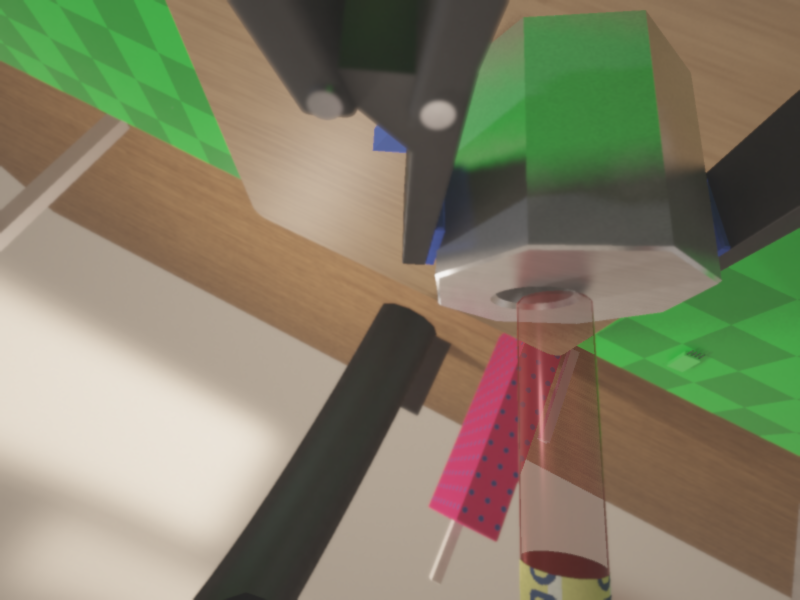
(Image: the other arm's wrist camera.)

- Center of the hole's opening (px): [534, 299]
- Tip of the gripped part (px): [553, 300]
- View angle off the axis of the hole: 74.1°
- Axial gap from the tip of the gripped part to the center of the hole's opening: 1.3 mm
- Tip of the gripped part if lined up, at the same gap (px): [534, 304]
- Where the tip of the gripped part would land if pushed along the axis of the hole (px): [553, 295]

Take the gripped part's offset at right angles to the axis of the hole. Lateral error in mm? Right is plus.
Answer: 4.5 mm

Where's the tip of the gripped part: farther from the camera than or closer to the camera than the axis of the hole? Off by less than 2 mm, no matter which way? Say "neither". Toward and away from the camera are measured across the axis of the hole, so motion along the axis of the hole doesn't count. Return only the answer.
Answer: Closer

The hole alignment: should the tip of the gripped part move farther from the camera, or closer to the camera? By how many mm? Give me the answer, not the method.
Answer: 3.3 mm farther
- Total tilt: 0.0°
